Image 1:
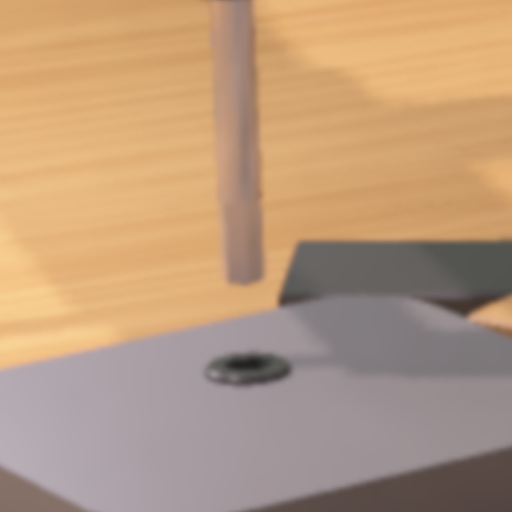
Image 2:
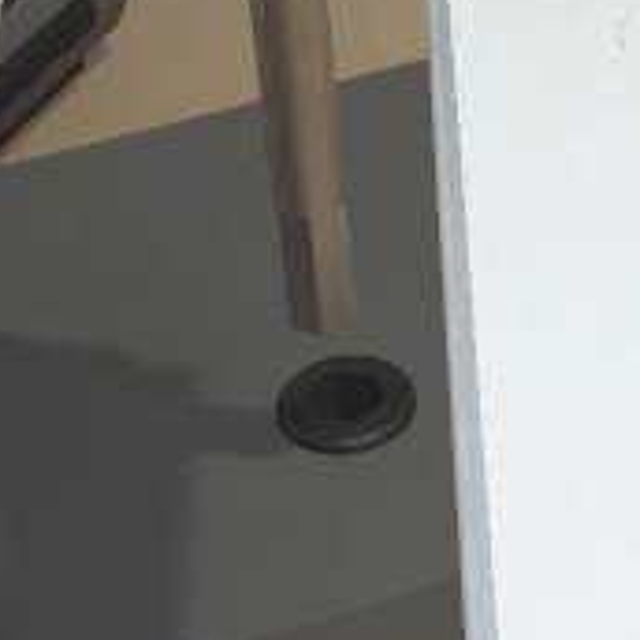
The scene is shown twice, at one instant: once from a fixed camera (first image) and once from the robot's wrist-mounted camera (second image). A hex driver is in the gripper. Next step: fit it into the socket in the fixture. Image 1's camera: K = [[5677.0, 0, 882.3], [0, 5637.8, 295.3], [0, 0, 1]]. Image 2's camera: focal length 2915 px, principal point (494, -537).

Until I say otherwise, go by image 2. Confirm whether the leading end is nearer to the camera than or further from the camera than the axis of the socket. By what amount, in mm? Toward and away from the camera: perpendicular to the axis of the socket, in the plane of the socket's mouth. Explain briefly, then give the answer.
Image 2: leading end at (323, 316), socket at (345, 395)
Image 1: leading end at (243, 280), socket at (247, 364)
Let g be the gap along the axis, d the offset away from image 2's camera, and s the offset to the right in image 2
s ≈ -0.9 mm
In image 2 it looks 5.4 mm out along the axis: 0.79 g + 0.61 d = 5.4
In image 1 it looks 9.8 mm out along the axis: 0.95 g - 0.29 d - 0.09 s = 9.8
Solving: g = 9.3 mm, d = -3.2 mm
=> Nearer, 3.2 mm

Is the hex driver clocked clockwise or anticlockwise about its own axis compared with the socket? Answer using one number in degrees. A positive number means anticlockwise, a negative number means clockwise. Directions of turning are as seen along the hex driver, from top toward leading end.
-16
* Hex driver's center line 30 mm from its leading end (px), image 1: (232, 30)
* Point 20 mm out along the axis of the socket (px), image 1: (240, 199)
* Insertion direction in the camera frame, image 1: [0.01, 0.95, 0.30]
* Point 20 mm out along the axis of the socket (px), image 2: (319, 155)
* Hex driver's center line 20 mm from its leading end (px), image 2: (295, 66)
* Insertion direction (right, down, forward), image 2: [0.07, 0.93, 0.35]
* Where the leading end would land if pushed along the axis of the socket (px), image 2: (335, 426)
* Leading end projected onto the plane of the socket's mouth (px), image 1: (246, 355)
